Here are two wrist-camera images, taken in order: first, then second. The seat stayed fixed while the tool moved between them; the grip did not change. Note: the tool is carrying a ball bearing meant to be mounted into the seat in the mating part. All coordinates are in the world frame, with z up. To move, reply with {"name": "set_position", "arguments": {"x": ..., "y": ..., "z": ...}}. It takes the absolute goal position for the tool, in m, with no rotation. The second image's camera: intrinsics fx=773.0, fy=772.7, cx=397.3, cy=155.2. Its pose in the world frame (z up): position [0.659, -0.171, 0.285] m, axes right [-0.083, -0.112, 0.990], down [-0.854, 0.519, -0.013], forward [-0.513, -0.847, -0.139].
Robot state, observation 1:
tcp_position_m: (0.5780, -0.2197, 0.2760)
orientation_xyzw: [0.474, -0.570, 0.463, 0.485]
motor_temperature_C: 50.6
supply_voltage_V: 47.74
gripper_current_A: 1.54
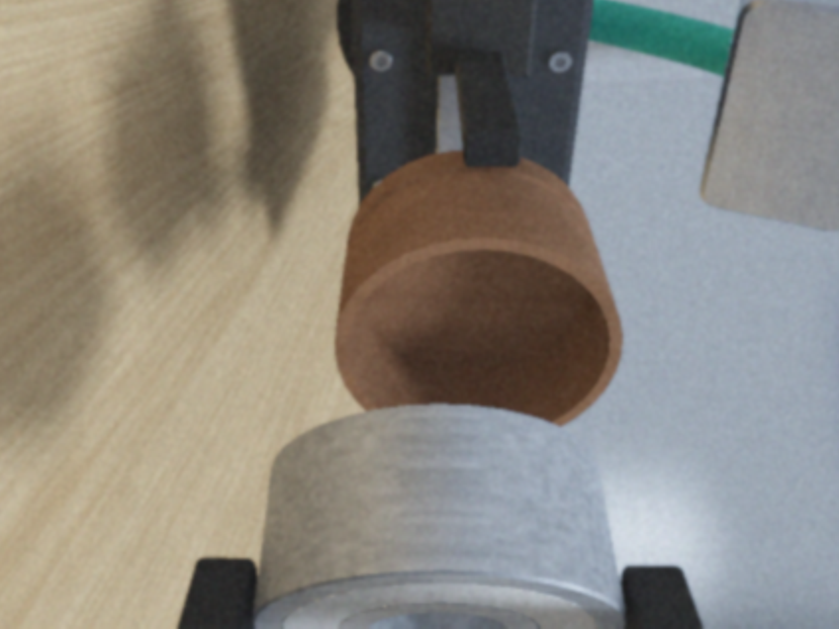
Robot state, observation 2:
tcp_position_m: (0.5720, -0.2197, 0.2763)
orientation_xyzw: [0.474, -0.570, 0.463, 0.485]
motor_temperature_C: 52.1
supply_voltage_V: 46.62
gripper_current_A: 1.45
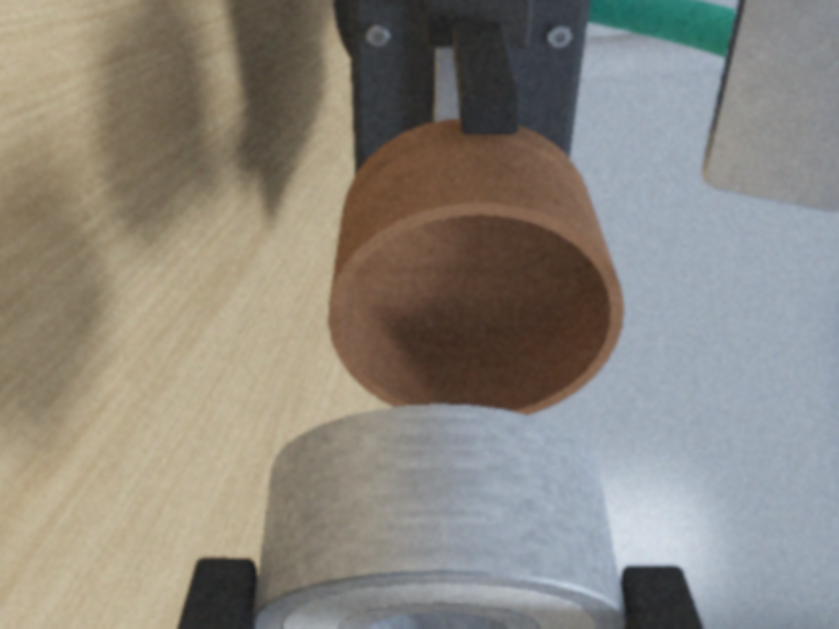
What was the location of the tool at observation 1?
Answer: (0.5780, -0.2197, 0.2760)

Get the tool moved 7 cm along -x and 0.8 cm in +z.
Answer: {"name": "set_position", "arguments": {"x": 0.5020, "y": -0.2197, "z": 0.2843}}
